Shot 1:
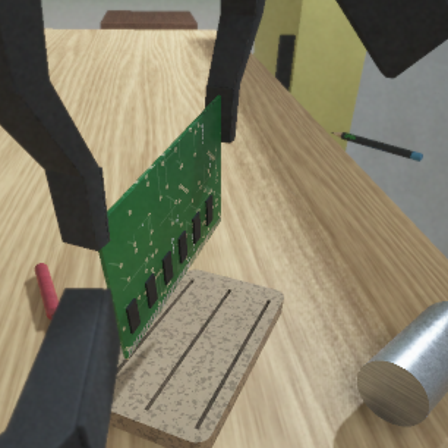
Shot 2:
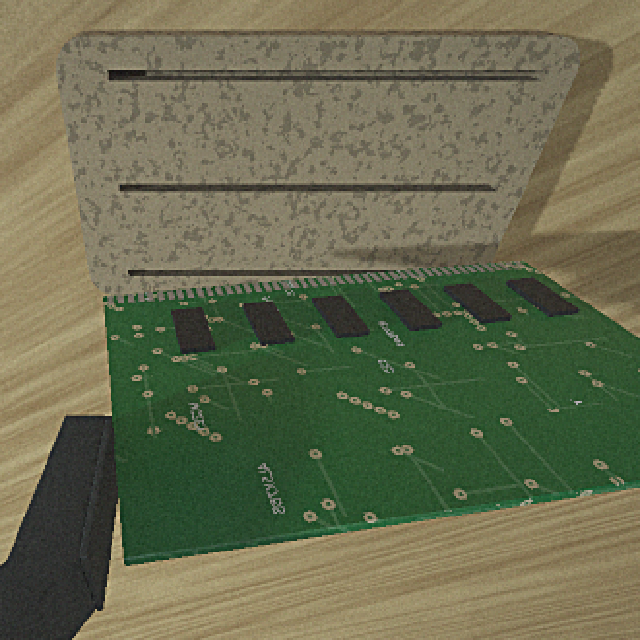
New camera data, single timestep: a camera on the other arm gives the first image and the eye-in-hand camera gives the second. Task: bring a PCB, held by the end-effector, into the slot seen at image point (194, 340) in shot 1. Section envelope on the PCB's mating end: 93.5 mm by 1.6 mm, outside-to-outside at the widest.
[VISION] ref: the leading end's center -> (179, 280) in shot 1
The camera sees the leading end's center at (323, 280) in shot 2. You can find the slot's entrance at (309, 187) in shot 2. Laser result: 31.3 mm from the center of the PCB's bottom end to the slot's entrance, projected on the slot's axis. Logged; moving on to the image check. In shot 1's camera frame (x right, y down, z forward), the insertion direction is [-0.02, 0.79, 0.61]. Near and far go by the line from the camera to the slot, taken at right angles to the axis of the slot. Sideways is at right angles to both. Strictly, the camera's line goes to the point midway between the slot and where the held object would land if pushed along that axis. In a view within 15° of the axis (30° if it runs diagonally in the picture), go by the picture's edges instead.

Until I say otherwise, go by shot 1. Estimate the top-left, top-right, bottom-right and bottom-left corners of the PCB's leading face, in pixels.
(216, 223), (219, 223), (130, 355), (127, 354)
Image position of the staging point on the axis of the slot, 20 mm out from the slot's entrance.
(195, 306)
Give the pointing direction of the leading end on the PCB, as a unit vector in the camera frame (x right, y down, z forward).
[0.03, 0.68, 0.74]
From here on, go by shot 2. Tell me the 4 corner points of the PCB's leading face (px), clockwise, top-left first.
(114, 294), (512, 260), (509, 267), (115, 301)
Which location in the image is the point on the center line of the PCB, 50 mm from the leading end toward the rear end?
(448, 441)
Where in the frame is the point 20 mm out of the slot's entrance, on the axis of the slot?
(324, 219)
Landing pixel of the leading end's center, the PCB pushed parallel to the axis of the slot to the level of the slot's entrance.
(301, 221)
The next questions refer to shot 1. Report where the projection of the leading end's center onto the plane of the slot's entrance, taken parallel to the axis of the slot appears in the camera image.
(179, 335)
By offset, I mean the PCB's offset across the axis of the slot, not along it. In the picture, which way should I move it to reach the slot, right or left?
right
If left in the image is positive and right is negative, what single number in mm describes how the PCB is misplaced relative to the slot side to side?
+7 mm
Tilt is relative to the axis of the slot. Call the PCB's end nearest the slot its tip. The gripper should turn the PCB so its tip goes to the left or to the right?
So the tip goes to the left.
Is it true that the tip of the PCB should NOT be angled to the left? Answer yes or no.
no
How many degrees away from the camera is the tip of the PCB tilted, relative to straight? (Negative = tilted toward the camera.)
9°
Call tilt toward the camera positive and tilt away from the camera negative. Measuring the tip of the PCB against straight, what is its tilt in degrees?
-9°
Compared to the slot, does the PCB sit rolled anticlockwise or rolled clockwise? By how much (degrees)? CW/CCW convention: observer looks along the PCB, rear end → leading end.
0°
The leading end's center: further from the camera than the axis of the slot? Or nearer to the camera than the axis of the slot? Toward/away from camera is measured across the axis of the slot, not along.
further
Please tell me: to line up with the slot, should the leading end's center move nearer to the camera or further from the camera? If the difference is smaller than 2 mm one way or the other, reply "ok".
nearer
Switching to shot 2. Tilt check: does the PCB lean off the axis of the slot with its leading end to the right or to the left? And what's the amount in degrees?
left, 9°
